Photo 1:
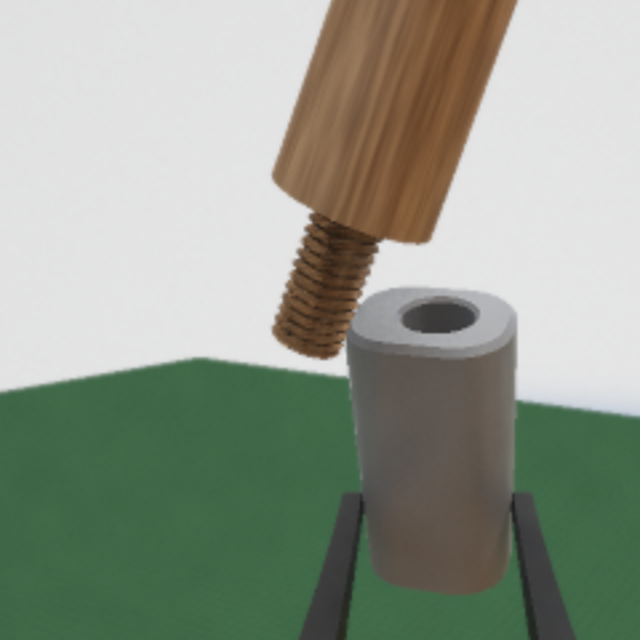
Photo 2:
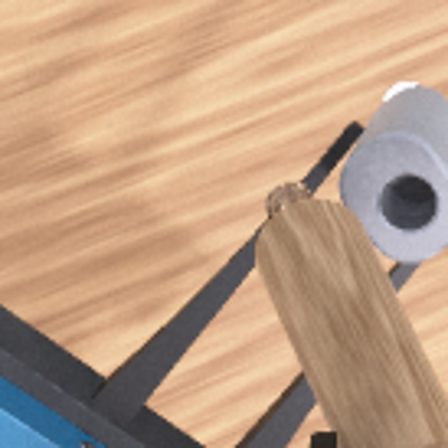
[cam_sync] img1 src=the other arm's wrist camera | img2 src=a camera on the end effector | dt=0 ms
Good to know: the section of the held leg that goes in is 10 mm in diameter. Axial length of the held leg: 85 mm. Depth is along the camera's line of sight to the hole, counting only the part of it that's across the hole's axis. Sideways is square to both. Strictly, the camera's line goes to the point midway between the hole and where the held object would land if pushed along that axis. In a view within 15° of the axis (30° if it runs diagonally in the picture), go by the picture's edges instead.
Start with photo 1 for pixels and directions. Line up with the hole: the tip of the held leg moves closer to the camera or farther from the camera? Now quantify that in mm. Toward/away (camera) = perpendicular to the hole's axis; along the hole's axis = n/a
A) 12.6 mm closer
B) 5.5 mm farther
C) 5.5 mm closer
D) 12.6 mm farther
D

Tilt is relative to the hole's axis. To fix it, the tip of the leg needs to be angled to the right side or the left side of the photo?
It needs to be angled to the right side.

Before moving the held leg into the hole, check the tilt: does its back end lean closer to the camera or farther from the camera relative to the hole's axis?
farther
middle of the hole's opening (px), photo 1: [438, 314]
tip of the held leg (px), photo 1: [305, 342]
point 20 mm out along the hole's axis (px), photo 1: [433, 182]
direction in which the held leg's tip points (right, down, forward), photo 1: [-0.39, 0.81, 0.44]
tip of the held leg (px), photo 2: [289, 202]
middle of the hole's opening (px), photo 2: [407, 204]
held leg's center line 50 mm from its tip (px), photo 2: [355, 344]
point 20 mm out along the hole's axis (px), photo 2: [397, 236]
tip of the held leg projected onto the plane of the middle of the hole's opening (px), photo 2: [292, 197]
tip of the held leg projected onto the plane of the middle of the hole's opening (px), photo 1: [308, 364]
